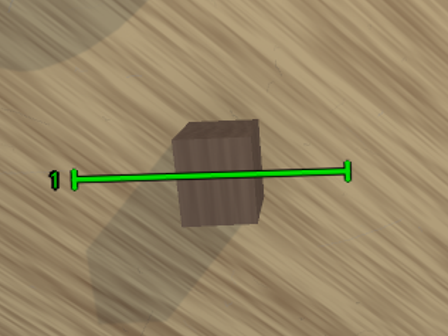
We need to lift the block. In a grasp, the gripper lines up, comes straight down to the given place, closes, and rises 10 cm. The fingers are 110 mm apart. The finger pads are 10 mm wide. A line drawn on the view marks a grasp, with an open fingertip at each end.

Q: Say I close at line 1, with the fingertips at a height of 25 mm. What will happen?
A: It's held firmly, and lifts cleanly.
